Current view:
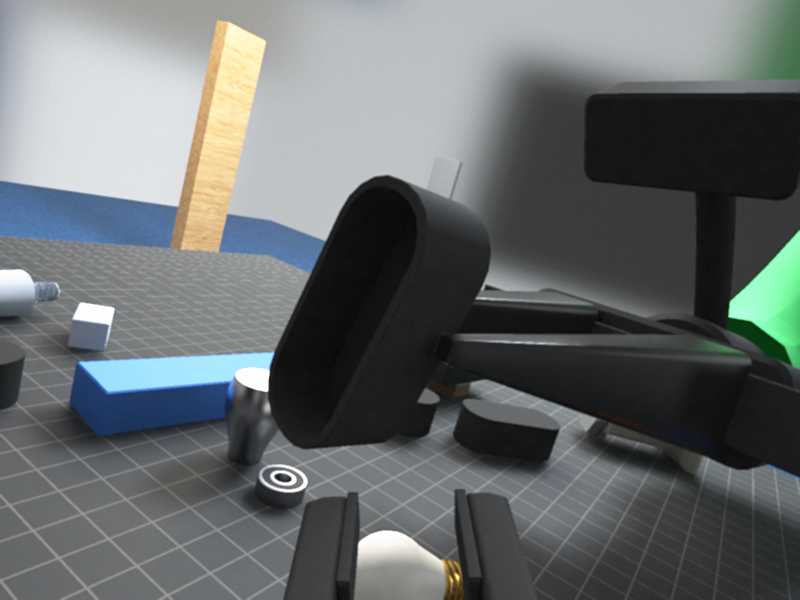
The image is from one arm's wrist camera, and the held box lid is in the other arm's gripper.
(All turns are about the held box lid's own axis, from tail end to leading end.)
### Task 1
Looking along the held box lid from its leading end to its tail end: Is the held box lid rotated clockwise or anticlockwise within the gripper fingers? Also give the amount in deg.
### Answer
14.3° clockwise

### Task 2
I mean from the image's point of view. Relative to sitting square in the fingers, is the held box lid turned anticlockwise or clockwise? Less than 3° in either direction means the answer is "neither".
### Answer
clockwise

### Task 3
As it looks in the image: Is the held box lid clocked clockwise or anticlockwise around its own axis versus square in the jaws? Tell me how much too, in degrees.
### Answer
14.3° clockwise

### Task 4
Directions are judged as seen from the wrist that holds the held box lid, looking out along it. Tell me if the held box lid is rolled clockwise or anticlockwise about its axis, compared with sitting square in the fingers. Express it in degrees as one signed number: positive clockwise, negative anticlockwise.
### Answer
-14.3
